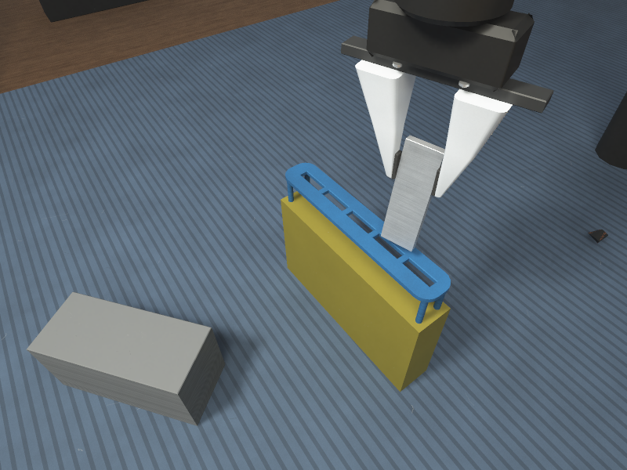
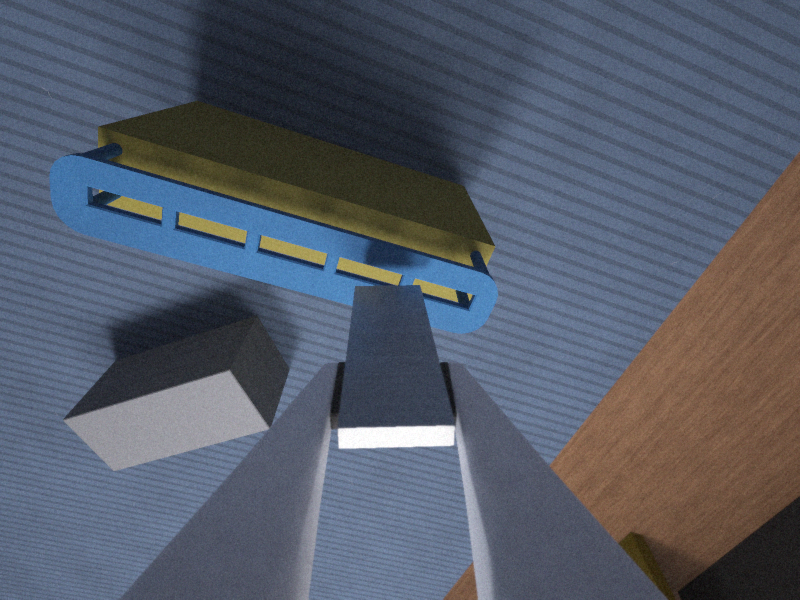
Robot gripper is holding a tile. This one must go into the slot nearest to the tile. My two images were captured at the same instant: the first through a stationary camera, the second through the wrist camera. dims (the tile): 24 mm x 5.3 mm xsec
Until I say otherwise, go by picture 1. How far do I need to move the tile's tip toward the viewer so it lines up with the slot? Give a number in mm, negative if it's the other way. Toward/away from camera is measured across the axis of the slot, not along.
-5
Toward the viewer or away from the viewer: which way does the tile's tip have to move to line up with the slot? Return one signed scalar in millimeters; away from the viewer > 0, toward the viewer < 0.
5
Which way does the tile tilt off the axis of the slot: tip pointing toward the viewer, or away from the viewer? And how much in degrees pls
toward, 5.5 degrees
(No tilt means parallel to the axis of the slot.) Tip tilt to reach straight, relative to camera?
5.5° away from the camera.
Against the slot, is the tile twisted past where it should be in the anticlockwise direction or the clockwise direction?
anticlockwise
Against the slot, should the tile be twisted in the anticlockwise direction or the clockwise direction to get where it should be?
clockwise
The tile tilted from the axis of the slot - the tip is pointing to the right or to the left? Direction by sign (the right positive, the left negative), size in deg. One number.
-4.3
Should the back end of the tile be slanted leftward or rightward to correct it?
It should be slanted leftward.
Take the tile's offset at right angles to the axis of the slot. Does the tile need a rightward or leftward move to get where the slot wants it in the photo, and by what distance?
Leftward, 6 mm
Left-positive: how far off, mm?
-6 mm
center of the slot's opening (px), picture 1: (388, 245)
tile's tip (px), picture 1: (397, 241)
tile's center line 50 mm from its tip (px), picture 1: (414, 183)
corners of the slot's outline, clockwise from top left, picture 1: (372, 236), (379, 232), (404, 253), (397, 258)
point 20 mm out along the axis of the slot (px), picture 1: (391, 226)
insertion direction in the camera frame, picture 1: [0.02, 0.68, 0.73]
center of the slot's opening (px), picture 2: (369, 274)
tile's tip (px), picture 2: (387, 291)
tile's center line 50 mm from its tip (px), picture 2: (392, 364)
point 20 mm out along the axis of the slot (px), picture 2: (366, 300)
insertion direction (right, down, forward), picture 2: [0.00, -0.49, 0.87]
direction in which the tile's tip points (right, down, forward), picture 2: [-0.04, -0.39, 0.92]
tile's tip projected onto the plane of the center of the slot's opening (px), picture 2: (388, 279)
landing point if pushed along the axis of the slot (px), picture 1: (395, 251)
